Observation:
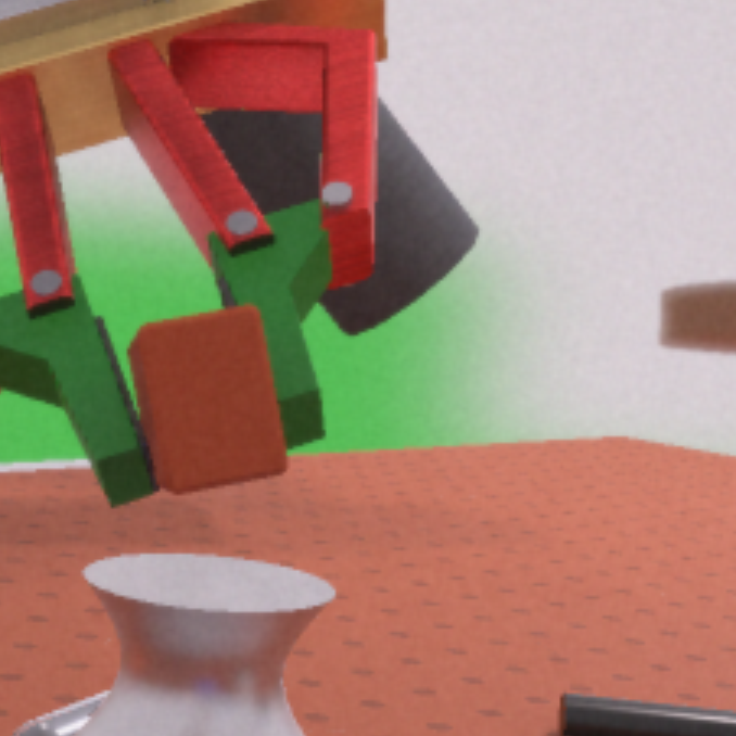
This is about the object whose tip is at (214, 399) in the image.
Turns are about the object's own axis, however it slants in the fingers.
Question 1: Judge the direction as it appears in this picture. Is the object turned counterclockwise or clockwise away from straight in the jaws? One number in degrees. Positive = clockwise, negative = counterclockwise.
7
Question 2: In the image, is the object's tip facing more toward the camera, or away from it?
Toward
